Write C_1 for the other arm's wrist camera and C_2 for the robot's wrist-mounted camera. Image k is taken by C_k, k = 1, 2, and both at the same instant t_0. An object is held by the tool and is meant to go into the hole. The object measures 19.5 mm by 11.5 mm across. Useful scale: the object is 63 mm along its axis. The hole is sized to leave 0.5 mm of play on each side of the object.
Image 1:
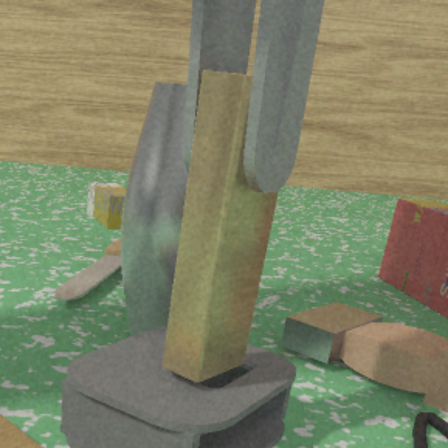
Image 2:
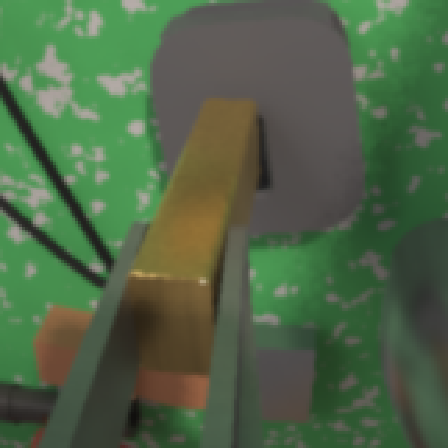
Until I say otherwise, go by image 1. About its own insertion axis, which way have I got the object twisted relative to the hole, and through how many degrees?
Clockwise, through 6 degrees.
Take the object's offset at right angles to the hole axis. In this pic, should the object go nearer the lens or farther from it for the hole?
Farther
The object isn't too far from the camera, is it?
No, it isn't.
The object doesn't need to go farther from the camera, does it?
Yes, it does.
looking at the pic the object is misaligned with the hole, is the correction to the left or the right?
to the right
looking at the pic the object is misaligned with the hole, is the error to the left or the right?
to the left
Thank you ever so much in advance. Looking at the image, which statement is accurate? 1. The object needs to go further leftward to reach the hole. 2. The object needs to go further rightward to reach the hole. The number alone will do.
2
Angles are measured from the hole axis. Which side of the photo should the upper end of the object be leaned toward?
The left.
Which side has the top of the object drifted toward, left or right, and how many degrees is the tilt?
Right, 2°
